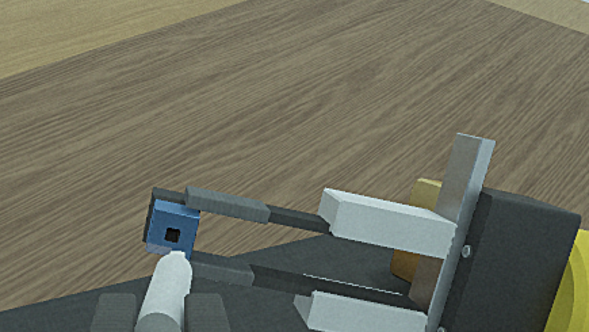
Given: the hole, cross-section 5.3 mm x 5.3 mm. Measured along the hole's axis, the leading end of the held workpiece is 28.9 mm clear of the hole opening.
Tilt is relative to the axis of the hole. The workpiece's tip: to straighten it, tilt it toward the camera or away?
Toward, by 2°.

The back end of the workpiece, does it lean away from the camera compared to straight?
No

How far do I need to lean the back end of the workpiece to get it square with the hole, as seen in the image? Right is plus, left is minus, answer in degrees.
5°
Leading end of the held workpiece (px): (177, 258)
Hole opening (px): (172, 235)
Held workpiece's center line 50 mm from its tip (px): (163, 311)
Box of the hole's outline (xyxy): [164, 226, 181, 243]
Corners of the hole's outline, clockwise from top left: (167, 226), (181, 229), (178, 243), (164, 240)
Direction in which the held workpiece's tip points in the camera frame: [0.09, -0.14, 0.99]
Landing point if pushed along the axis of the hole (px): (175, 235)
